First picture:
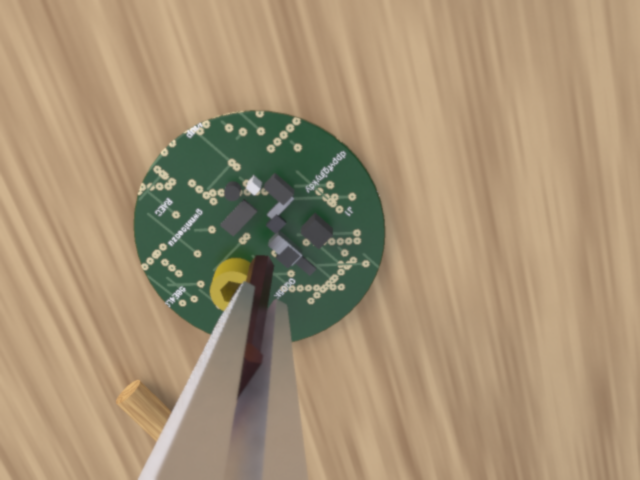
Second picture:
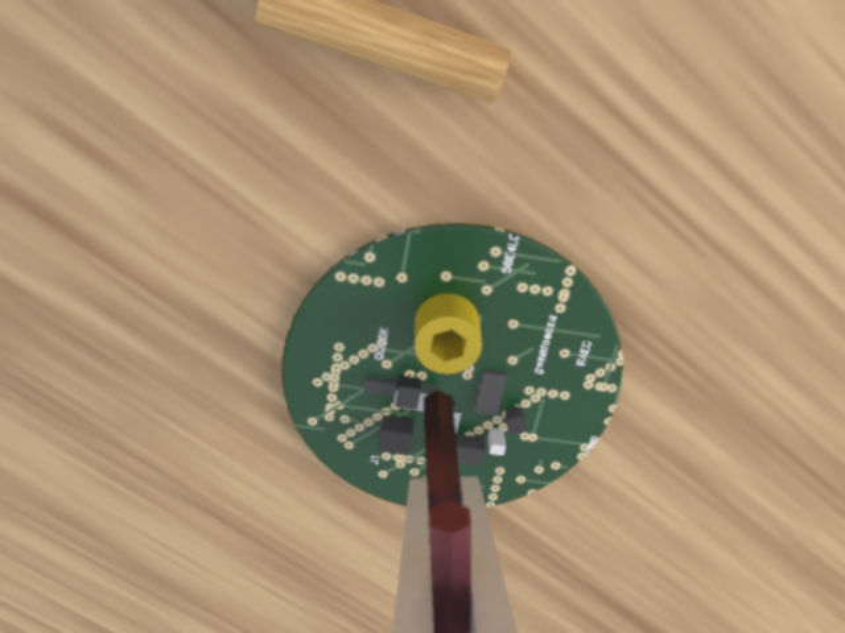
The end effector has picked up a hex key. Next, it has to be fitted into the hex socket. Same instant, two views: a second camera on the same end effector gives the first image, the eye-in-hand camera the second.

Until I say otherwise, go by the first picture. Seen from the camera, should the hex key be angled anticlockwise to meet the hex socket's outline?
No
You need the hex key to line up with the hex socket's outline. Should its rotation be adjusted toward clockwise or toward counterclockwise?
It should be adjusted toward clockwise.
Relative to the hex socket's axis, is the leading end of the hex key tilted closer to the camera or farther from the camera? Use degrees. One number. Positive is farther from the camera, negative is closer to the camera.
1
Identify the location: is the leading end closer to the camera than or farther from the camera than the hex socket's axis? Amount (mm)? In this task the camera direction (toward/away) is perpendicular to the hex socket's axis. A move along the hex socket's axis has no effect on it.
Closer, 10.6 mm
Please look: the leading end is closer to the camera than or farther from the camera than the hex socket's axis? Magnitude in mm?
Closer, 10.6 mm
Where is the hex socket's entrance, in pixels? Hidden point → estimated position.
(233, 292)
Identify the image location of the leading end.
(262, 264)
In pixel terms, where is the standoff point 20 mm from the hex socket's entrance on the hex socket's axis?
(224, 328)
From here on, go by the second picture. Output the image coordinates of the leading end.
(437, 402)
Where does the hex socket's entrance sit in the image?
(448, 345)
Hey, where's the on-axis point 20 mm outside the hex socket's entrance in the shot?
(451, 407)
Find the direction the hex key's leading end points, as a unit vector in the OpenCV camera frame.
[-0.02, -0.52, 0.86]
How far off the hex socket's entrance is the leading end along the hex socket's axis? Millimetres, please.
1.4 mm
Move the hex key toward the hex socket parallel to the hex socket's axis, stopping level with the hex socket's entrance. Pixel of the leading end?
(437, 398)
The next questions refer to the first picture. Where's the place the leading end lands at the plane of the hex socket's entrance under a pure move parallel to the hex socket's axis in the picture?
(262, 262)
